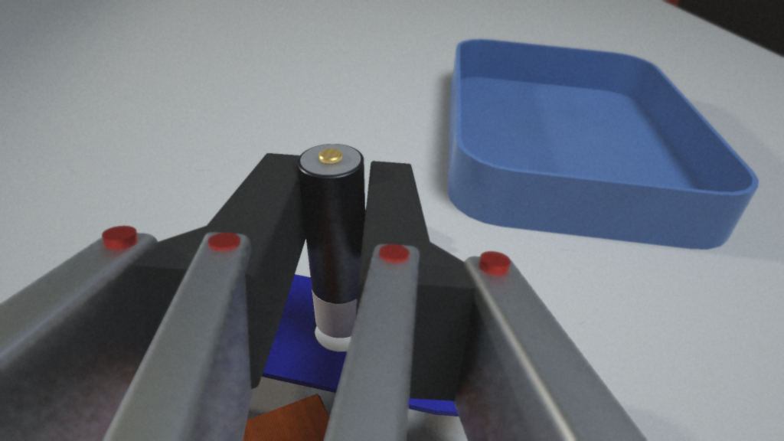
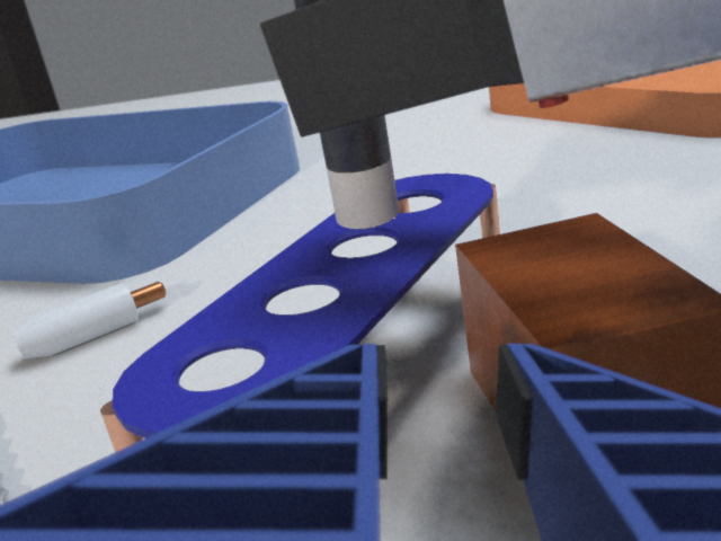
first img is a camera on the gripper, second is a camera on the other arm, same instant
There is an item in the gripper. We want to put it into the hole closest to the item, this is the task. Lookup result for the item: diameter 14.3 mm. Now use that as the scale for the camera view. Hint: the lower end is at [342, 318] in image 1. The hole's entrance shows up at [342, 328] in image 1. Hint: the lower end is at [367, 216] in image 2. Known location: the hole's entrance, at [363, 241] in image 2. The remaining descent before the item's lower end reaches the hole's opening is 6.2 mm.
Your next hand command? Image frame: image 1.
Tilt the item's back end 4° right, pivoting on its lower end. Move the item 2 mm farther from the camera. Then push it straight in.
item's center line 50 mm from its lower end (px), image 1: [330, 158]
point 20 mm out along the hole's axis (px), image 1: [343, 275]
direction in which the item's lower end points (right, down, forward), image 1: [-0.01, 0.80, 0.60]
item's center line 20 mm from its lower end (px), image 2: [353, 130]
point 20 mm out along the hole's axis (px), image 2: [348, 157]
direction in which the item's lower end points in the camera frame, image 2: [0.16, 0.87, 0.46]
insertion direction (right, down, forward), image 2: [0.16, 0.90, 0.40]
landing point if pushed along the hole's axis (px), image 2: [372, 241]
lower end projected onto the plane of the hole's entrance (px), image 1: [341, 334]
